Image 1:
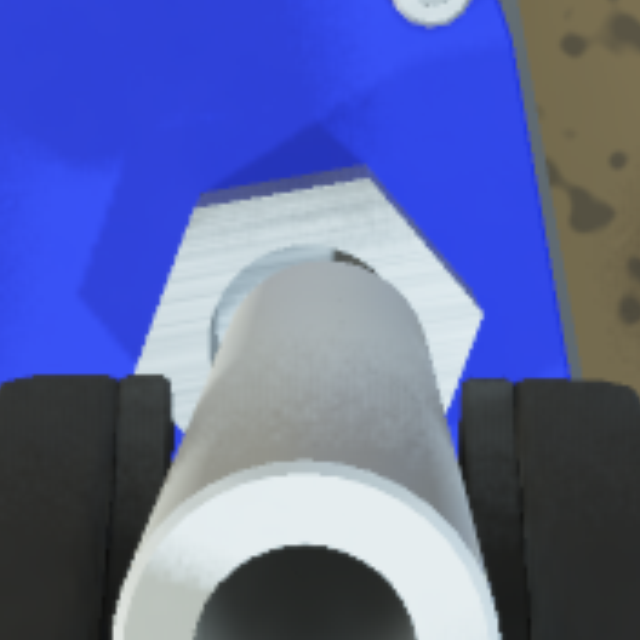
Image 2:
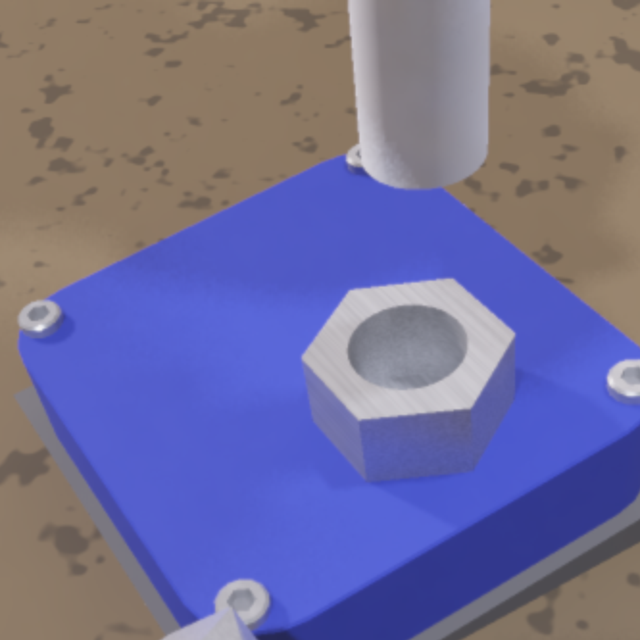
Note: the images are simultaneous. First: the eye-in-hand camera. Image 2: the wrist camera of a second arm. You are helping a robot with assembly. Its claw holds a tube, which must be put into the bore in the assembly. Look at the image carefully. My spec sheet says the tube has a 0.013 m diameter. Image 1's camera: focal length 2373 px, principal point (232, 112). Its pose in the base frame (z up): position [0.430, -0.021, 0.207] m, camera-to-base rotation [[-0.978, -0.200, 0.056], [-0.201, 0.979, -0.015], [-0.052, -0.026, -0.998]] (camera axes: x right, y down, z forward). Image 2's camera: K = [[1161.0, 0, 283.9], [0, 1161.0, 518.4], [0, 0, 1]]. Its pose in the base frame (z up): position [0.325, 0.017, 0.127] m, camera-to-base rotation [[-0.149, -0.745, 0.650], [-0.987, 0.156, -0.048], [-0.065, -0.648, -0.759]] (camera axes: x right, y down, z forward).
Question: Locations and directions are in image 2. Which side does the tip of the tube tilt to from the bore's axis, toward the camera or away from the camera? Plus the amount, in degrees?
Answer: 1 deg toward
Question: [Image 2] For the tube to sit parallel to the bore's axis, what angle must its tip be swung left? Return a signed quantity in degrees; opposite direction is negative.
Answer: -1
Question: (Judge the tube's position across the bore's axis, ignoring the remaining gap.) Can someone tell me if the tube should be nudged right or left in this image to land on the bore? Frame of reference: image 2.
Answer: It should be nudged left.
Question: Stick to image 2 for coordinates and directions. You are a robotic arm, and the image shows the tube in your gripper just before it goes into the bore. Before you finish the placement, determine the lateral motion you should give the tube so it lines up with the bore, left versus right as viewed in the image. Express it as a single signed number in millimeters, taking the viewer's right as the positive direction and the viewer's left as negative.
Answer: -3 mm
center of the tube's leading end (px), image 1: (325, 364)
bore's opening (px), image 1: (308, 344)
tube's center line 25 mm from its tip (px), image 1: (320, 432)
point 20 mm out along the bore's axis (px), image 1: (306, 394)
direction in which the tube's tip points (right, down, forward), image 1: [0.05, -0.03, 1.00]
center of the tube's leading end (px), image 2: (423, 151)
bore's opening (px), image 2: (407, 345)
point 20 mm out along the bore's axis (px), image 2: (395, 212)
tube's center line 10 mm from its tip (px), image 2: (420, 61)
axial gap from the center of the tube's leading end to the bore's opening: 27 mm
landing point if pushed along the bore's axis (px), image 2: (435, 342)
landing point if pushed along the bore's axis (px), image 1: (324, 301)
